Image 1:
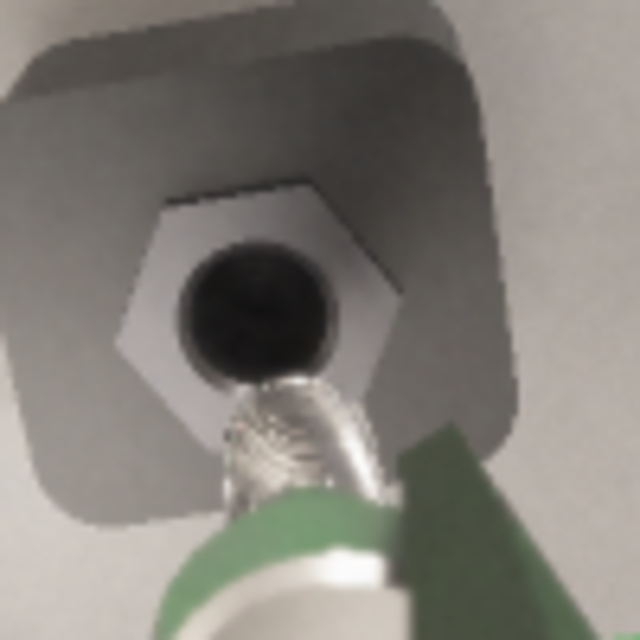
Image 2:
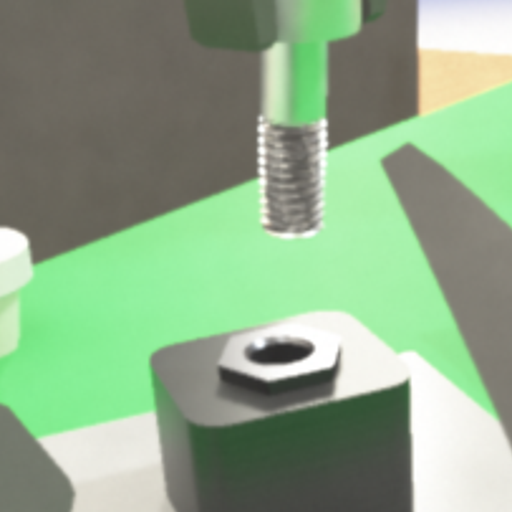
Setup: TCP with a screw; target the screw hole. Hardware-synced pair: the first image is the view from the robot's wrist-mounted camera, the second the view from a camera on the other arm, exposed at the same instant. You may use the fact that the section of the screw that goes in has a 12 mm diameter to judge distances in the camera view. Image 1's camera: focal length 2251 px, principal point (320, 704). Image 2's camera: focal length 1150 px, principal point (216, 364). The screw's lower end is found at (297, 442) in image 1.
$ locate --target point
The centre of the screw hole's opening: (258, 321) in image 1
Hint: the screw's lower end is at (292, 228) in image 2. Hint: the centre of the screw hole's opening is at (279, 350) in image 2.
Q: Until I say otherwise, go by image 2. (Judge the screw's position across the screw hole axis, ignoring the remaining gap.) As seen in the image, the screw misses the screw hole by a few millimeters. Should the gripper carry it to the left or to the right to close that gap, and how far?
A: To the left, 4.1 mm
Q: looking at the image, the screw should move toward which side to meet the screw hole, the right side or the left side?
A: the left side
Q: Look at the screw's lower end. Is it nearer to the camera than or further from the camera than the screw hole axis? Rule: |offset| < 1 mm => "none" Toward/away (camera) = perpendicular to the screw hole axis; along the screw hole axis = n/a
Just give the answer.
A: nearer
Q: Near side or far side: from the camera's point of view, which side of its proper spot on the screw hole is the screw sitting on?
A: Near side
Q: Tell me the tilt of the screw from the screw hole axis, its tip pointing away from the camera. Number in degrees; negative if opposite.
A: 3.2
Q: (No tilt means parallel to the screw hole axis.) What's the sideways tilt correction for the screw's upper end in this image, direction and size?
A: Left, 4.0°
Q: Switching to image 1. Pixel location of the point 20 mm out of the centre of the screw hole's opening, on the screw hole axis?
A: (251, 387)
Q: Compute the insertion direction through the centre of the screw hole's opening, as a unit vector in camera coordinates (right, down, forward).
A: [0.00, -0.42, 0.91]
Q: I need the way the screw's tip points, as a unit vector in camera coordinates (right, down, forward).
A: [-0.06, -0.48, 0.88]
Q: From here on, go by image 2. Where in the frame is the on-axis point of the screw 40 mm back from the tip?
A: (293, 7)
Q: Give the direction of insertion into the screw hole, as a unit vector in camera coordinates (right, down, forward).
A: [0.10, 0.90, 0.42]
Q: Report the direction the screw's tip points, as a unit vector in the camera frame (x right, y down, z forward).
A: [0.03, 0.88, 0.48]
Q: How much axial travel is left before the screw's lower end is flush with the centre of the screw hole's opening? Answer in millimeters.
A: 25.6 mm
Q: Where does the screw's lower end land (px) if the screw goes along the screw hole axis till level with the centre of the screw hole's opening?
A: (301, 353)
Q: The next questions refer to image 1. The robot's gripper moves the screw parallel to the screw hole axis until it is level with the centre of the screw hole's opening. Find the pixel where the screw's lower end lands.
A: (299, 352)
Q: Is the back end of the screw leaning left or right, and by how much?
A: Right, 3.7°
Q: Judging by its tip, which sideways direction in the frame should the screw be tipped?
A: Right
